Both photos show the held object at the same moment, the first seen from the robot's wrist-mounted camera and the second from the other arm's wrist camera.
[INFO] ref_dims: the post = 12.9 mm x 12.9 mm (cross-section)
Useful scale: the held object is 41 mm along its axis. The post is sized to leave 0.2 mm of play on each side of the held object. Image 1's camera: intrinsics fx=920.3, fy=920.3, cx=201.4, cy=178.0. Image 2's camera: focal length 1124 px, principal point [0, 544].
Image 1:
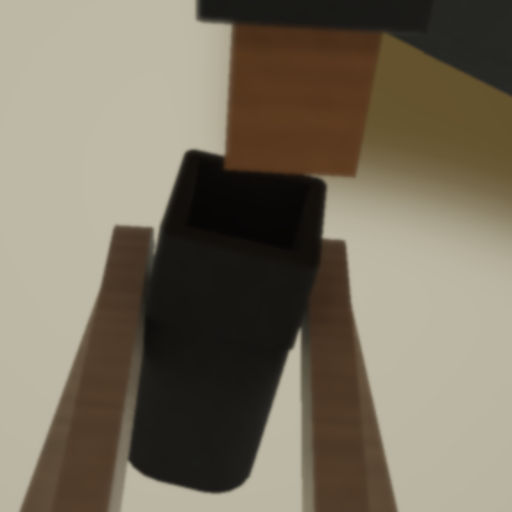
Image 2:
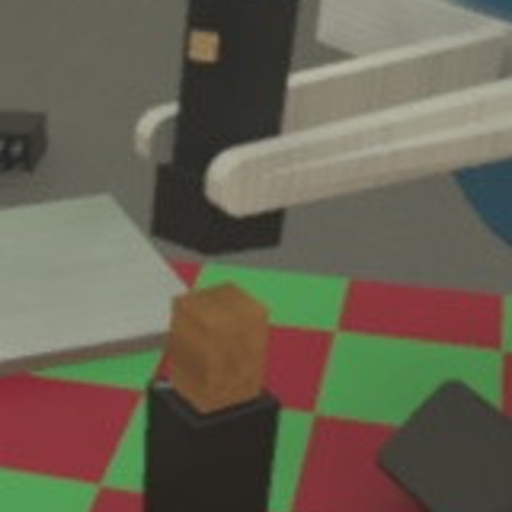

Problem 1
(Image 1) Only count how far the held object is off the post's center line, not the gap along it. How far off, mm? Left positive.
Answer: 4 mm
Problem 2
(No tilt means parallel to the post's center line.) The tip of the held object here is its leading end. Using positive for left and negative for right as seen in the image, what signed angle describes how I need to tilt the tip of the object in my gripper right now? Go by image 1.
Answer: 7°
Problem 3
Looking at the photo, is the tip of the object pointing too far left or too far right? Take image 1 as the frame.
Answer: It's pointing too far right.
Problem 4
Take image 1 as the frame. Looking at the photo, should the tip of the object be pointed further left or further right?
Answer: It should be pointed further left.
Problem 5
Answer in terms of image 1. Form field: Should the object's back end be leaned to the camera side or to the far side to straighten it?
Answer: The back end should be leaned 9° to the far side.
